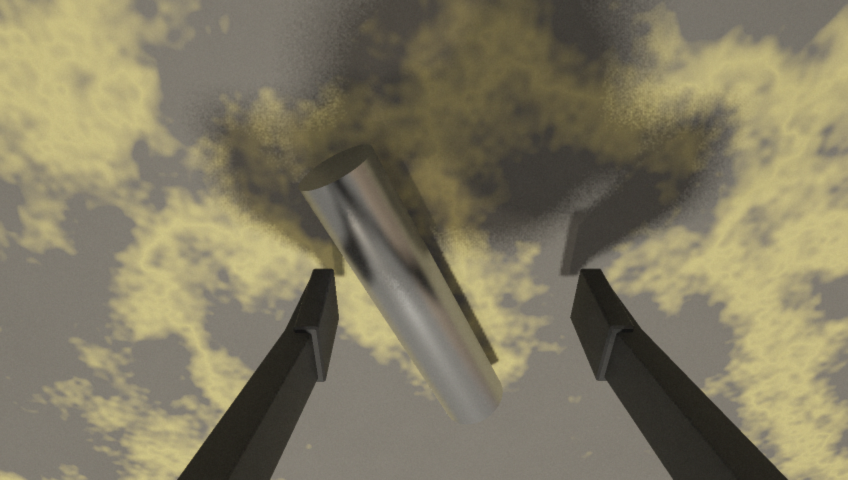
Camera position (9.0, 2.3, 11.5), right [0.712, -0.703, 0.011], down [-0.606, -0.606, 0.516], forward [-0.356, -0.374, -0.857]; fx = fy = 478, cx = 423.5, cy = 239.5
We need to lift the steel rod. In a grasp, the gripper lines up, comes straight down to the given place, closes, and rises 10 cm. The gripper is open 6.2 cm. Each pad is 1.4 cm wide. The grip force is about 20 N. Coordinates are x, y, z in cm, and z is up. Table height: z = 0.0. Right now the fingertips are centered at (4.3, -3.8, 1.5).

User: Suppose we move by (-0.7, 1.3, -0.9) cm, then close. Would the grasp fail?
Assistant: No

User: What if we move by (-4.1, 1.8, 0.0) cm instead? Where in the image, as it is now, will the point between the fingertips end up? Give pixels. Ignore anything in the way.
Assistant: (305, 340)

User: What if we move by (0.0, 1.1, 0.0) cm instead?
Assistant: (426, 269)

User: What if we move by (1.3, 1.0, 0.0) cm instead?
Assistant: (467, 240)

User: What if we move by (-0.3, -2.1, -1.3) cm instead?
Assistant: (493, 311)
